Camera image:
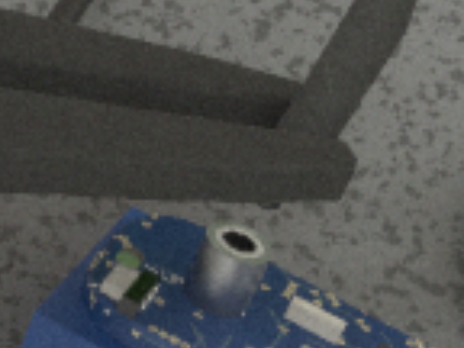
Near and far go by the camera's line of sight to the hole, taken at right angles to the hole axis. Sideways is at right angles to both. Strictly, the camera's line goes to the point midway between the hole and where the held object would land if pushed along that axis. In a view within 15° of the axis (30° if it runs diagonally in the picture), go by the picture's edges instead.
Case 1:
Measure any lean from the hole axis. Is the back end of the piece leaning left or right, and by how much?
Right, 6°
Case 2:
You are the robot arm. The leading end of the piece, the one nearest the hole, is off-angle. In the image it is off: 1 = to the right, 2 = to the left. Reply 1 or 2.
2
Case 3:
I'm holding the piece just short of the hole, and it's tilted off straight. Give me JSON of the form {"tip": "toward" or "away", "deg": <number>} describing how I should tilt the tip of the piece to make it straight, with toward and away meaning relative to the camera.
{"tip": "away", "deg": 4}
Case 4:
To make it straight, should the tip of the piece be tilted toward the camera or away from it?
The tip should be tilted 4° away from the camera.
